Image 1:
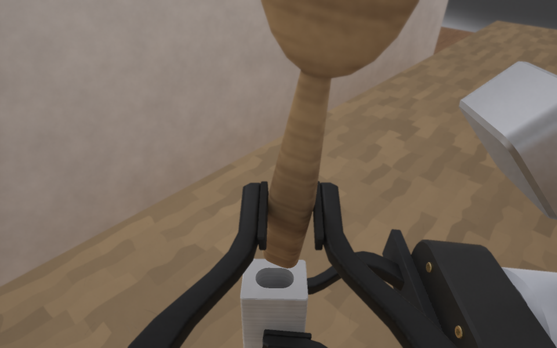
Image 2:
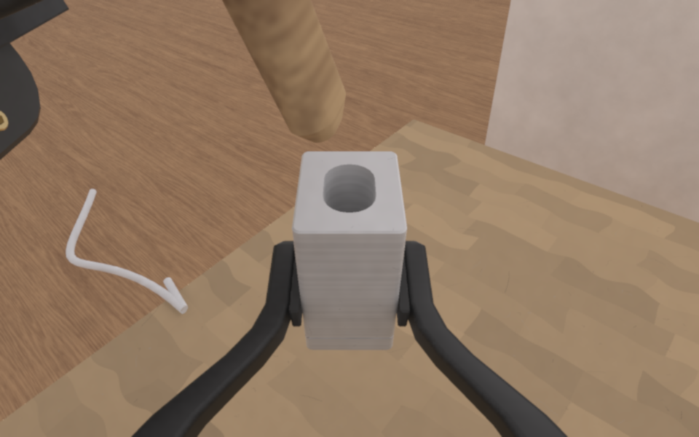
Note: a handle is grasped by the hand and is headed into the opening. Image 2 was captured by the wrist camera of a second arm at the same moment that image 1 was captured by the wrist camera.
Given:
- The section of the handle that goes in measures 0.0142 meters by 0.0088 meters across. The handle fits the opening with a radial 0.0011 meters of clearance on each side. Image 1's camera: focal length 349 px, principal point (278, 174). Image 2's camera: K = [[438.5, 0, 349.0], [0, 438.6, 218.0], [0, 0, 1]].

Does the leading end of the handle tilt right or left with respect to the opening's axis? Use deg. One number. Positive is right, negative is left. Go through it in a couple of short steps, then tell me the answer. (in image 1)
Leading end at (279, 259)
50 mm back along its center line: (295, 180)
If it were straight, that would be at (282, 146)
The difference has a component of 12.1 px right
At about 3.36 px/mm, that's 12.1 / 3.36 = 3.6 mm
Its tail end leans asin(3.6 / 50) = 4° that way, so its leading end points left
Answer: -4
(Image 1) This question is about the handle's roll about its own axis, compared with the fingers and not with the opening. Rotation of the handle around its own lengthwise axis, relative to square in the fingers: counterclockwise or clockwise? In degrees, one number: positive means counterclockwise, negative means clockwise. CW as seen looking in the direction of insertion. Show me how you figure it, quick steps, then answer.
Across its leading end, its midline runs from (269, 255) to (289, 263)
Square in the fingers, that would run from (268, 258) to (290, 260)
So it's rolled about 20° clockwise
Answer: -20
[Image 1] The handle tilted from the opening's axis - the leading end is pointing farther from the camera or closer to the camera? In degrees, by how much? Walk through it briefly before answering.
If it were straight, the handle would be seen about 44° from end-on
It's seen about 26° from end-on
Its tail end leans 44 - 26 = 18° closer to the camera, so its leading end points farther from the camera
Answer: 18° farther
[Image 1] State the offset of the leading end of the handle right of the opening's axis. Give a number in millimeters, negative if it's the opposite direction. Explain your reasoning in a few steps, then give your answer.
Leading end at (279, 259), opening at (274, 277)
Gap along the axis ≈ 15.4 mm
Pushed straight in, it lands at (279, 286)
Its miss has a component of 4.5 px right
Scale that way ≈ 2.38 px/mm
Offset = 4.5 / 2.38 = 1.9 mm
Answer: +1.9
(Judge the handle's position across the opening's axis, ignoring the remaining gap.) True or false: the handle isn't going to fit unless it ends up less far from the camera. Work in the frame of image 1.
False
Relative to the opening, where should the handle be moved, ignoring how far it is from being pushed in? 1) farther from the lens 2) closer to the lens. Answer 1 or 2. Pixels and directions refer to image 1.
1
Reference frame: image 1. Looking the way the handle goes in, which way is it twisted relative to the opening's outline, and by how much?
Clockwise, 19°
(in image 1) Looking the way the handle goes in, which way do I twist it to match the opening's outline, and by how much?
Counterclockwise, 19°
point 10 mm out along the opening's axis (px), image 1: (275, 261)
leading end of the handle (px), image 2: (325, 127)
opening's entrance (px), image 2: (349, 186)
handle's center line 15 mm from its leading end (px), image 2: (292, 53)
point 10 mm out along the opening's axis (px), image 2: (349, 146)
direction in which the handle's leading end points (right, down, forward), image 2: [0.32, 0.65, 0.69]
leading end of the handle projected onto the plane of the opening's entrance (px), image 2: (328, 192)
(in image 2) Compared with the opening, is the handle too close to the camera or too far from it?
Too close
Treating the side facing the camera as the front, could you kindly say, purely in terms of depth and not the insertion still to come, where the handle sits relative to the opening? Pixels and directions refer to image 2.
In front of it
